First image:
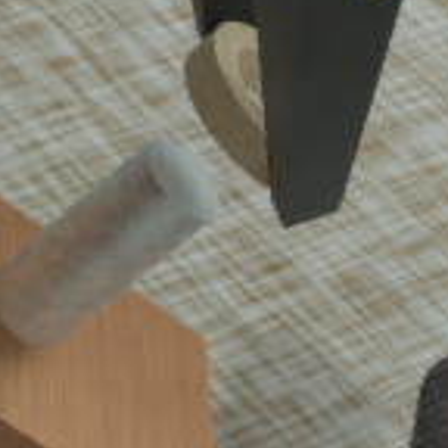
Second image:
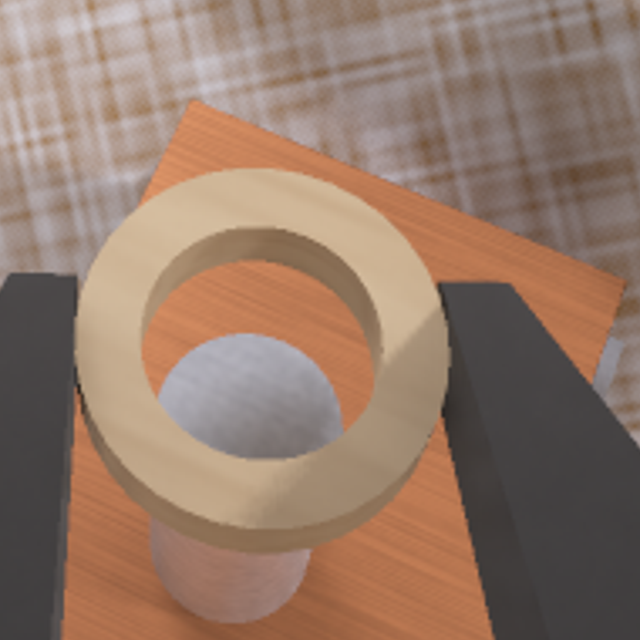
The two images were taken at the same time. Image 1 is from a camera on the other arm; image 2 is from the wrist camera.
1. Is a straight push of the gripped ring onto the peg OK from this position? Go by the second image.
Yes. It's lined up and straight, so push it straight on.
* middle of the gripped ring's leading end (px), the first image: (247, 122)
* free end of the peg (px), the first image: (183, 178)
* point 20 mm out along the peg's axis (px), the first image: (299, 82)
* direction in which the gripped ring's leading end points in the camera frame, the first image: [-0.70, 0.62, 0.36]
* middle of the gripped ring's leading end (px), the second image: (256, 371)
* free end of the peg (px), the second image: (248, 424)
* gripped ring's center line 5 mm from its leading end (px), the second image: (260, 342)
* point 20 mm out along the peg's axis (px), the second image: (266, 316)
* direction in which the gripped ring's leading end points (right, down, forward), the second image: [0.02, 0.54, 0.84]
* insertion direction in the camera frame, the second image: [0.02, 0.54, 0.84]
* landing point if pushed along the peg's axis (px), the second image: (246, 429)
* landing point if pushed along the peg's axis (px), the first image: (180, 176)
